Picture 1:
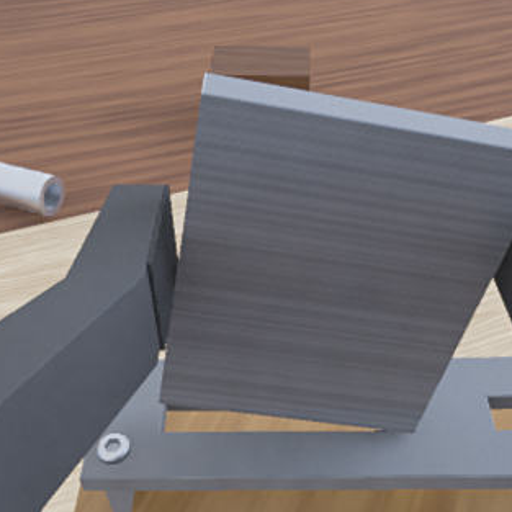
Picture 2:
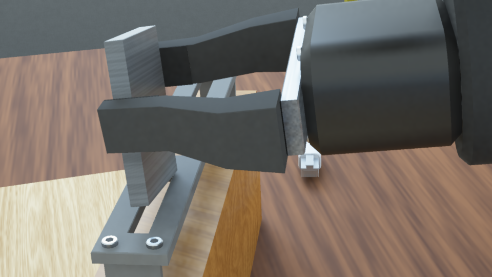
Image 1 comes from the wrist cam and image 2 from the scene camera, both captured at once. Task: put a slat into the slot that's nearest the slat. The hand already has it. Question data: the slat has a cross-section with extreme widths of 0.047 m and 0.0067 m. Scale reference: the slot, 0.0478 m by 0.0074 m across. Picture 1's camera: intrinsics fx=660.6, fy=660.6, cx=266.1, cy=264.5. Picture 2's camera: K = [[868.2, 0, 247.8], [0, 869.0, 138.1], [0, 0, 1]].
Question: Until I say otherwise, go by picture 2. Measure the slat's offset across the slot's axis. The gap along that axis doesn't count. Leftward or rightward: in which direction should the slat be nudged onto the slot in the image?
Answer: Leftward
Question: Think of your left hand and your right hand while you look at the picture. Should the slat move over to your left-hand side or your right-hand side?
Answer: It should move over to the left-hand side.
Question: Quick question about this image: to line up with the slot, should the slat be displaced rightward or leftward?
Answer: It should be displaced leftward.
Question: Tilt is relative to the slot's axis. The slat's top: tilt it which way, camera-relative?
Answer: Toward the camera.
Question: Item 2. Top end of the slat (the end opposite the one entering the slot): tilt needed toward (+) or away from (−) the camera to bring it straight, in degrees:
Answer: 13.0°
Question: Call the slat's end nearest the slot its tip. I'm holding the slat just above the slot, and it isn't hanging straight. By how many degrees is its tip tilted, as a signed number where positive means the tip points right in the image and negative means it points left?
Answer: 3.2°
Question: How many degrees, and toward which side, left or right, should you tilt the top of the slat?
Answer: 3.2 degrees, right
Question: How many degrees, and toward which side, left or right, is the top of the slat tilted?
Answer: 3.2 degrees, left
